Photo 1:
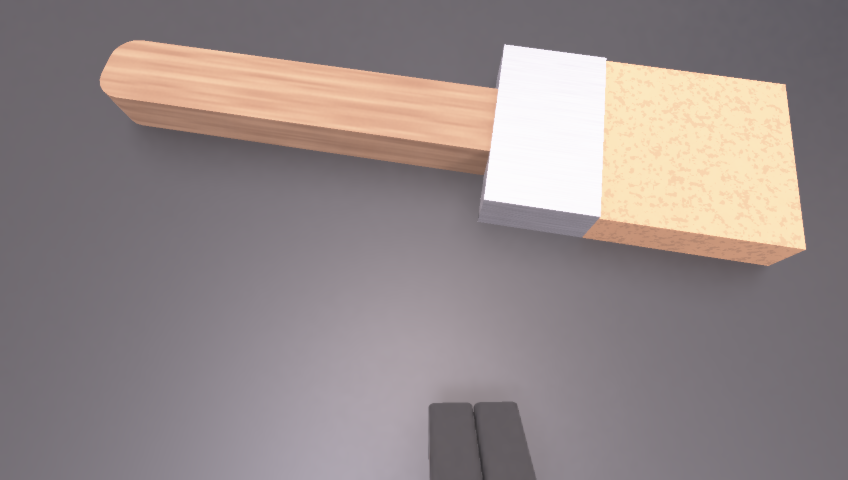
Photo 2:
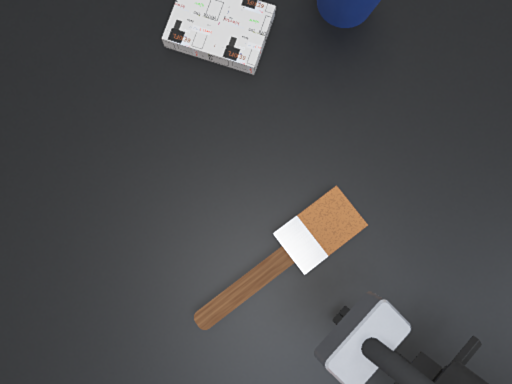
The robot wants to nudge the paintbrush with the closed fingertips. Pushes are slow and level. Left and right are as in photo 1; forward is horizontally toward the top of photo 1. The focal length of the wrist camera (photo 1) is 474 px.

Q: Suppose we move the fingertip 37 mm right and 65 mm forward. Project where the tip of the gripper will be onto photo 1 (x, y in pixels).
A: (609, 153)

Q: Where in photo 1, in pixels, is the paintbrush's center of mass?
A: (498, 133)

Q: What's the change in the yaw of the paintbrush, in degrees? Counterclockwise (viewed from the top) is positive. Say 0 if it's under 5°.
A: 18

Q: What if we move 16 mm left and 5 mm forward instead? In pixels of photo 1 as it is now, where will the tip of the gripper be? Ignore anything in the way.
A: (391, 406)
